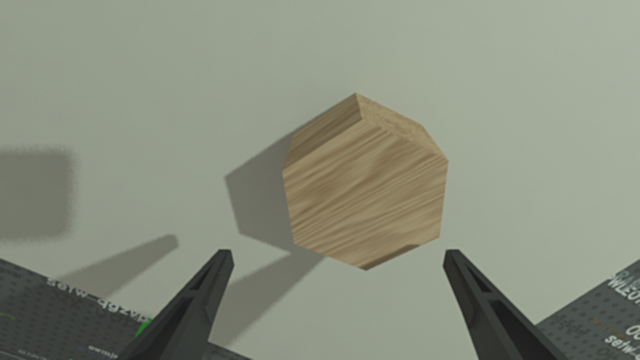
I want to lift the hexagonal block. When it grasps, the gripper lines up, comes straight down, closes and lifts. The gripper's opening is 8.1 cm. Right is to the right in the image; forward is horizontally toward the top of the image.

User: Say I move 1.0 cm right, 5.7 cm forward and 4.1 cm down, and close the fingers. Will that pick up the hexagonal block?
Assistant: No

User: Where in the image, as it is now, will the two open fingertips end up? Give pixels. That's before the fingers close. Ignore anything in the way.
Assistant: (266, 85) and (465, 80)

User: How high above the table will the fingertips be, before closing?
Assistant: 1.0 cm

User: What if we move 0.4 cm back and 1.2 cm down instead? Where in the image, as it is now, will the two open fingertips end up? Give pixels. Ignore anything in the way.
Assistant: (242, 244) and (432, 244)

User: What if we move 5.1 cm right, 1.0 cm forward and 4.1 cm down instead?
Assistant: (357, 185) and (530, 183)
